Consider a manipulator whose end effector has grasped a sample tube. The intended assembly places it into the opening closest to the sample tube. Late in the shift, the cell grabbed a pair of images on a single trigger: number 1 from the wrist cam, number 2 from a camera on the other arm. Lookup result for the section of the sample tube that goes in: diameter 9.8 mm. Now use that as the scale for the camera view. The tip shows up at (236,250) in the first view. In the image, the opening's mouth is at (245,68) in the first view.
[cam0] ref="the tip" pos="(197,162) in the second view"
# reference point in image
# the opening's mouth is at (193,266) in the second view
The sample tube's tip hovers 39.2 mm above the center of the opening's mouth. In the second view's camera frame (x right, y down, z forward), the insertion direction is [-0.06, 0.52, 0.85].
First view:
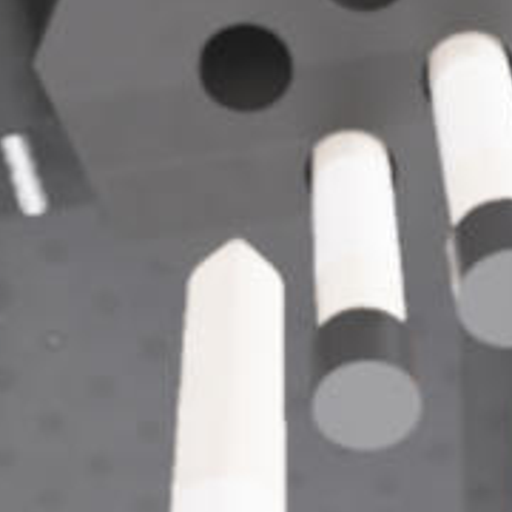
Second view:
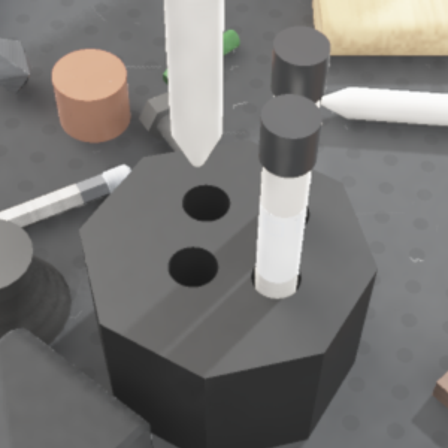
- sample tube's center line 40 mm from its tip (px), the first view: (228,474)
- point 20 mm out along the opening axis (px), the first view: (243,142)
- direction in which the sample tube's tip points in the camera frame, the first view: [-0.02, -0.62, 0.79]
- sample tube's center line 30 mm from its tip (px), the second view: (194,43)
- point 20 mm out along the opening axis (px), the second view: (191,212)
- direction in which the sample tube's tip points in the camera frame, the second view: [-0.06, 0.52, 0.85]
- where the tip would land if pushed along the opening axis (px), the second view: (200,276)
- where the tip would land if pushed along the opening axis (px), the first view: (242,92)
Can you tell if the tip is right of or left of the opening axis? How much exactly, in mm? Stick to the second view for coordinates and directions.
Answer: right, 1.6 mm
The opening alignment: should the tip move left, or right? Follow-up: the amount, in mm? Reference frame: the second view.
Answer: left, 1.6 mm
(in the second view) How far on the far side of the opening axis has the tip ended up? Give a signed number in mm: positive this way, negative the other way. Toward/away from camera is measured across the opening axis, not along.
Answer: -2.9
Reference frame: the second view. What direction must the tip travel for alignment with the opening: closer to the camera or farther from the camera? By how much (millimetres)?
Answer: farther, 2.9 mm
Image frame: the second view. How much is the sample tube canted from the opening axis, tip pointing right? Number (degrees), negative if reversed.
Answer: 0
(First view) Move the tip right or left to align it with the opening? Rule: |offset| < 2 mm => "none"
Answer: none
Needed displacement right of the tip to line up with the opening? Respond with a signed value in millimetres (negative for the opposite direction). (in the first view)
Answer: 0.3
